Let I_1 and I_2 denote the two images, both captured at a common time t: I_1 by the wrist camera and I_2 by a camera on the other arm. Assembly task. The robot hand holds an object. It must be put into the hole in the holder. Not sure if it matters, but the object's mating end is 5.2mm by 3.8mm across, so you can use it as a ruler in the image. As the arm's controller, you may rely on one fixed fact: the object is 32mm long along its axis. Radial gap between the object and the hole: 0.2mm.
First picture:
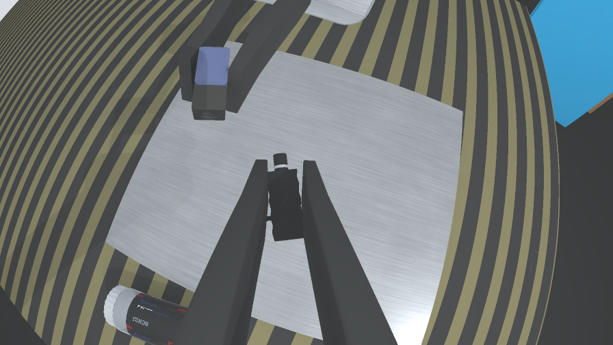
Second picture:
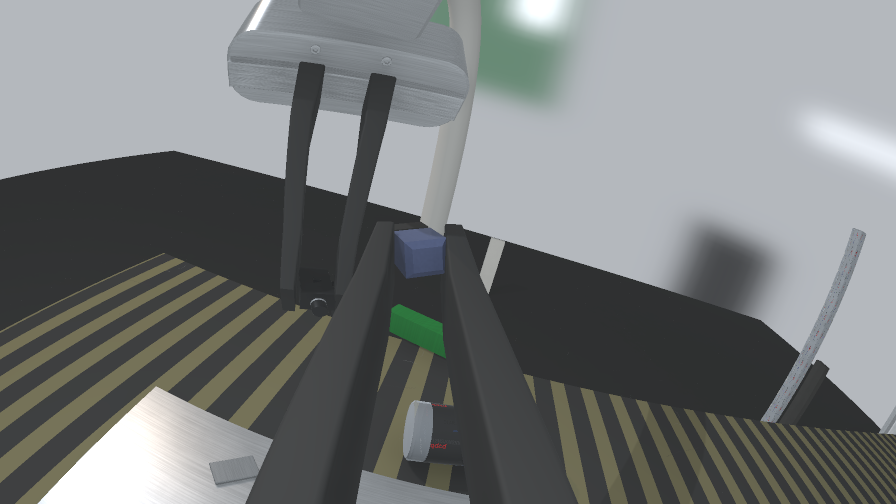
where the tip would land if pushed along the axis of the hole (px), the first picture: (279, 140)
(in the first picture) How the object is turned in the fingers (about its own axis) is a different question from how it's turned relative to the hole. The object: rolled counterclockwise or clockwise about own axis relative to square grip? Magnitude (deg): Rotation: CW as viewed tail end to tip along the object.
0 degrees
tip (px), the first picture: (279, 154)
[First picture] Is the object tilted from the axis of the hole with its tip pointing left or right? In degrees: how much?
4 degrees left
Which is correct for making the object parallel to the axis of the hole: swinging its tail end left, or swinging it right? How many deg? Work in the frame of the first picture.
4 degrees left
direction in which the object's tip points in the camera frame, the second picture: [0.38, 0.30, -0.87]
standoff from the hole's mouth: 5.9 mm
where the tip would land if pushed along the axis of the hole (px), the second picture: (321, 319)
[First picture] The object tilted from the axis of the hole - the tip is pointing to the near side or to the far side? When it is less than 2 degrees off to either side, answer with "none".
far side
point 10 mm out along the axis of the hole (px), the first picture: (207, 146)
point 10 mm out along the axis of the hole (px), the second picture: (396, 231)
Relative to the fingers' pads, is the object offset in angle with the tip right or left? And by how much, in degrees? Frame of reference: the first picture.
7 degrees left
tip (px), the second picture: (320, 311)
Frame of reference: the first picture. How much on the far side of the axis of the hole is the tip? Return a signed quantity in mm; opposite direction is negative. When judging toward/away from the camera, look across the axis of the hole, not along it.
23.6
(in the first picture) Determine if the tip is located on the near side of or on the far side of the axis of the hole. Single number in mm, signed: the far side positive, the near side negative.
23.6
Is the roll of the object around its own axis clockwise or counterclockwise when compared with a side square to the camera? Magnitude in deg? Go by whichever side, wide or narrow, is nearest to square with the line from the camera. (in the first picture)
Hard to tell from this view: probably between 8 degrees clockwise and 25 degrees counterclockwise. A closer look or another angle would help.
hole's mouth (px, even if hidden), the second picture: (404, 238)
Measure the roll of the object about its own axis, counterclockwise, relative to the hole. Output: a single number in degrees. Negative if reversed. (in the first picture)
12
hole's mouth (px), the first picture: (208, 115)
